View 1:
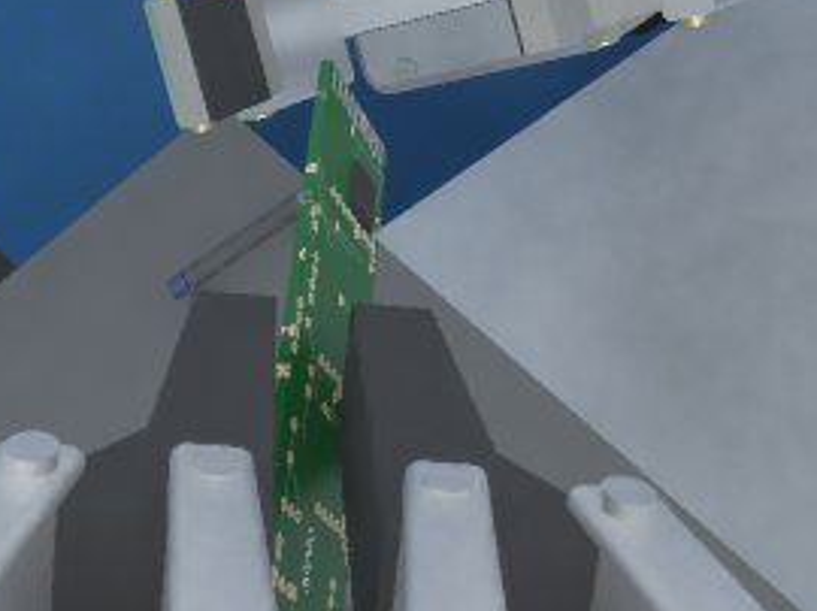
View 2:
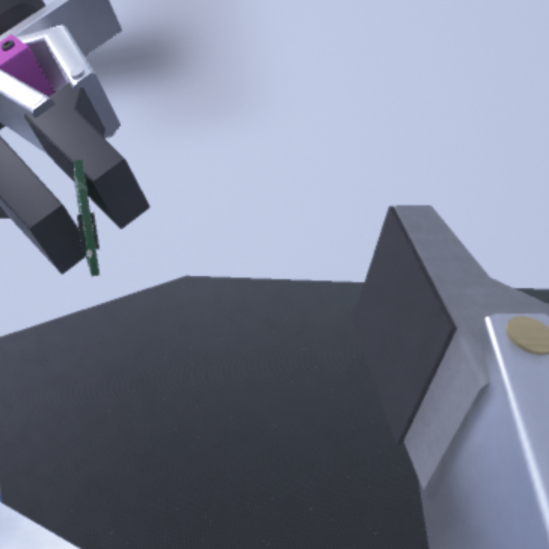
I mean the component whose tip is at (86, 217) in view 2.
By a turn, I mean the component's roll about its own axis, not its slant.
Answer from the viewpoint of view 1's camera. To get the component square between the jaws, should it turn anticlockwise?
No
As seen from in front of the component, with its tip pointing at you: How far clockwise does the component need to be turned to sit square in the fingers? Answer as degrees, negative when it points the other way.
-28
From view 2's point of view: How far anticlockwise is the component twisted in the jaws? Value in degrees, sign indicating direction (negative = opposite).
-28
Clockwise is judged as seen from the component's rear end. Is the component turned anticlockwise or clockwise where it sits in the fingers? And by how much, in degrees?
Anticlockwise, 28 degrees
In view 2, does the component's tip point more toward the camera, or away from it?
Toward
